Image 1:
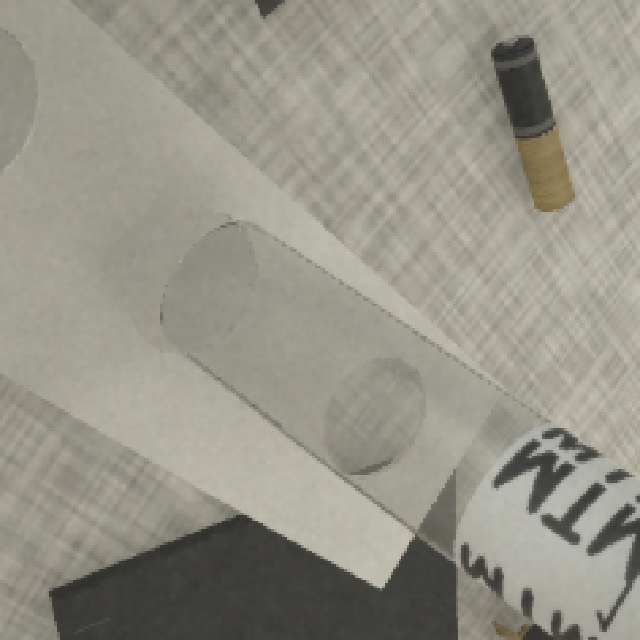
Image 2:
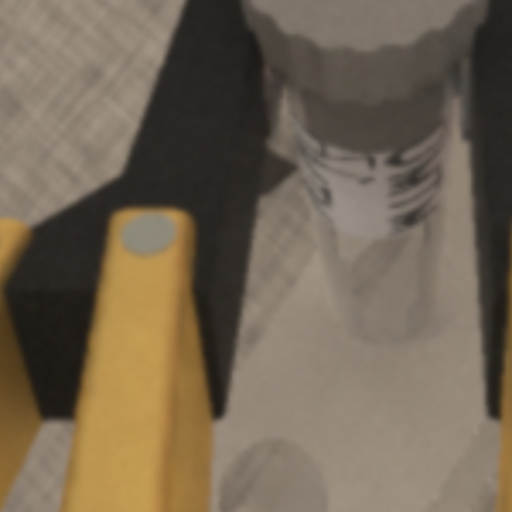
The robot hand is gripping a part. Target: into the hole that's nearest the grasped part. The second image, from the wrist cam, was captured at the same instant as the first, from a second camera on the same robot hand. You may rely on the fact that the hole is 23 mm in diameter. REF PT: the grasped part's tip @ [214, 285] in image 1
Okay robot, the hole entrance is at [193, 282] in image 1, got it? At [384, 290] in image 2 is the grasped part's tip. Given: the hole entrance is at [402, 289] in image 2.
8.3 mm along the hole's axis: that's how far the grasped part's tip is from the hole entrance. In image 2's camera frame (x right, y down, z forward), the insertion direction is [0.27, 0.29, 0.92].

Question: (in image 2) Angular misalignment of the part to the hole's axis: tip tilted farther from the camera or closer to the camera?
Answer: Farther
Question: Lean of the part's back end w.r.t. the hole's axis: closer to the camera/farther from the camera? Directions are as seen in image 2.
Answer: Closer
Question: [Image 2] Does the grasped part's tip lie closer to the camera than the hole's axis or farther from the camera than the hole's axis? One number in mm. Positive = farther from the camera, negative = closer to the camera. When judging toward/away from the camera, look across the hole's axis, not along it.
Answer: 1.1
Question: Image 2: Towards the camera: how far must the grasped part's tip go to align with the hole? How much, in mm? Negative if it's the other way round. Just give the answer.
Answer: 1.1
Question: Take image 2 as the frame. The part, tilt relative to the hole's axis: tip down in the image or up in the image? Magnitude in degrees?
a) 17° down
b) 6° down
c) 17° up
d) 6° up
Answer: a
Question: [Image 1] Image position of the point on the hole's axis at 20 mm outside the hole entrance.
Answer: [255, 311]
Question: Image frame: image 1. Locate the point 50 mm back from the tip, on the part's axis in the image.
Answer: [458, 460]
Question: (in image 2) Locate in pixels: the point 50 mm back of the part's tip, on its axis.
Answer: [378, 191]
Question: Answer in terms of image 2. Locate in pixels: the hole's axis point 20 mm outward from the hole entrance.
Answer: [372, 282]
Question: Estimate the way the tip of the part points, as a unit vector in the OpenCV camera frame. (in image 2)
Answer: [0.00, 0.52, 0.85]
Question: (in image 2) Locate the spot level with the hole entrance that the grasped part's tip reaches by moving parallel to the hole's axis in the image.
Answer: [396, 292]
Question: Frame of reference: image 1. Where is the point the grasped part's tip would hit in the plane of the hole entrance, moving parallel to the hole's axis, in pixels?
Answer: [190, 274]
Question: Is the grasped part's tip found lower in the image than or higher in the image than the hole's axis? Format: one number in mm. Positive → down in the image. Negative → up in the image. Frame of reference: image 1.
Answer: -0.9
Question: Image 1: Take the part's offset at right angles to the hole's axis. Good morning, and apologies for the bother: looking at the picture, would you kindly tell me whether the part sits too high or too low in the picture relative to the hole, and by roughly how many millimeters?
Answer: Too high, by 0.9 mm
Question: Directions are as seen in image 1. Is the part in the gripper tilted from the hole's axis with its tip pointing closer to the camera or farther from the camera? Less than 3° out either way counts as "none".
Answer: Closer
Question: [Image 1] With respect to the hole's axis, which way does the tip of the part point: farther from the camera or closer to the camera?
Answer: Closer
